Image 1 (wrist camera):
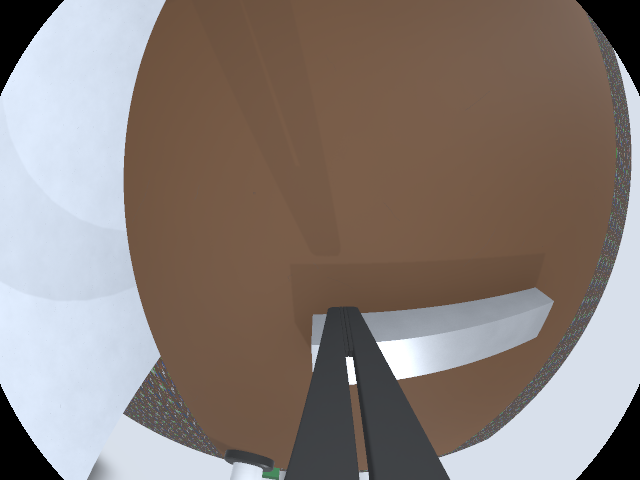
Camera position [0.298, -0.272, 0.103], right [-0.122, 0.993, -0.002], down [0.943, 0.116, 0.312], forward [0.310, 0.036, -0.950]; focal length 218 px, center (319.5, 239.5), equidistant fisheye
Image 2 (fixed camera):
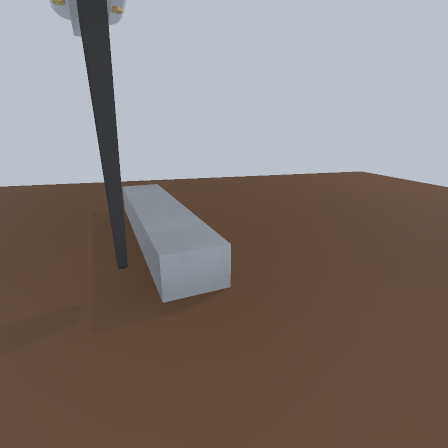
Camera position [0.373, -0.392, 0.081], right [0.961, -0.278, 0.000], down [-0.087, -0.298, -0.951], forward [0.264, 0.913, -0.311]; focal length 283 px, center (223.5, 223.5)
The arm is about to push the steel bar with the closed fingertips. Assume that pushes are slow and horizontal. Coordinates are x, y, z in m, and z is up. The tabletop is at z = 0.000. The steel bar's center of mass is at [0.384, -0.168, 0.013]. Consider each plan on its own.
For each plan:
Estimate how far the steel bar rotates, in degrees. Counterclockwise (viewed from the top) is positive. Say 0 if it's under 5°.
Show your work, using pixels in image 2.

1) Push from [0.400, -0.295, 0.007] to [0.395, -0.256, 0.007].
Center of mass: [159, 220]
Path: [221, 316] to [192, 275]
The line of the push goes through the center of mass.
That leaves almost no lever to turn it.
Answer: 0

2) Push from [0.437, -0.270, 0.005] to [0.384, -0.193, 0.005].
Center of mass: [159, 220]
Path: [274, 280] to [162, 239]
Looking along the push, its line passes 0.013 m left of the center of mass.
Pushing on the left turns it clockwise.
Answer: -14

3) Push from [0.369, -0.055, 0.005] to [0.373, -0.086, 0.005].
Center of mass: [159, 220]
Path: [139, 199] to [143, 206]
The line of the push goes through the center of mass.
That leaves almost no lever to turn it.
Answer: 0
